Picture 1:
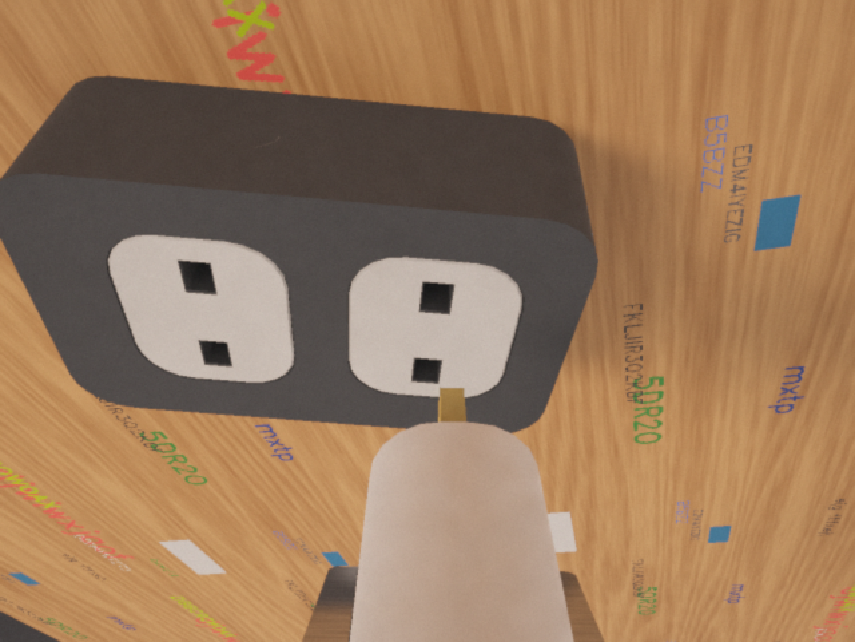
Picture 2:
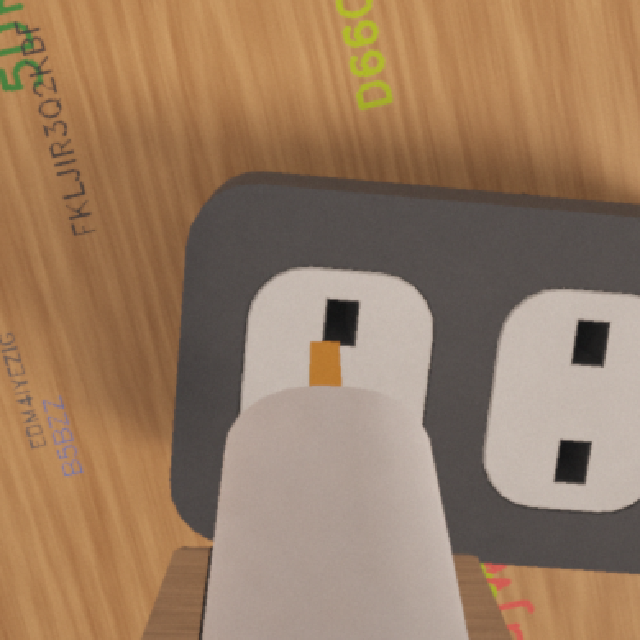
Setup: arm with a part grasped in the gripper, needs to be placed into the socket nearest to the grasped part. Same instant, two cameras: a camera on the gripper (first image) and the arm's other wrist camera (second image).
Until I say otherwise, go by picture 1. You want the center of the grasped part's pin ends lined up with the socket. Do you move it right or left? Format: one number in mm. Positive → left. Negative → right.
3.8
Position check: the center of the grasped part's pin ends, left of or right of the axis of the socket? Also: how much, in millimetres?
right, 3.8 mm
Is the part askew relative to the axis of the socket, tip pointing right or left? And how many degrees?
left, 1°
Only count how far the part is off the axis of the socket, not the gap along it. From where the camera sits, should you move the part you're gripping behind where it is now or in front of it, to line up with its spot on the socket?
In front
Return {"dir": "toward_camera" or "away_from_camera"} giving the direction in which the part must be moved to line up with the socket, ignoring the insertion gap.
{"dir": "toward_camera"}
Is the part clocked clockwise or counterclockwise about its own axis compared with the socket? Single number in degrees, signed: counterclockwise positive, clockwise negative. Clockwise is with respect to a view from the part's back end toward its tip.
4
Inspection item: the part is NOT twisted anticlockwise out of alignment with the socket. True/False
False
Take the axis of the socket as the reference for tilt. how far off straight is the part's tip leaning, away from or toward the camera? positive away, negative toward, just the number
+19°
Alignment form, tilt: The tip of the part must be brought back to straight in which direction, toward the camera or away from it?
The tip must be brought back 19° toward the camera.
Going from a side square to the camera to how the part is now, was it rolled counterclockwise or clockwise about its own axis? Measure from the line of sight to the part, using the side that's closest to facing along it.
clockwise
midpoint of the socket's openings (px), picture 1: x=431, y=336
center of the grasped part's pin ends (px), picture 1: x=448, y=453
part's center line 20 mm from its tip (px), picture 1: x=450, y=540
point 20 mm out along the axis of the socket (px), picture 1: x=427, y=422
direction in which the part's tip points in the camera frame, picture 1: [0.01, -0.48, 0.88]
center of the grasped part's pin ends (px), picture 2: x=320, y=420
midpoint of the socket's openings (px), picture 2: x=334, y=383
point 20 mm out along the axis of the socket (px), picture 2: x=343, y=427
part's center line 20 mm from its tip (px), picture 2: x=323, y=527
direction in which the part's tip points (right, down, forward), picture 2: [0.01, -0.48, 0.88]
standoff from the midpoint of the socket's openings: 24.4 mm
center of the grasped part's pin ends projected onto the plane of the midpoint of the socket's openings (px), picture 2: x=313, y=368
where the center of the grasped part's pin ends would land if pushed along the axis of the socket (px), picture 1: x=450, y=346
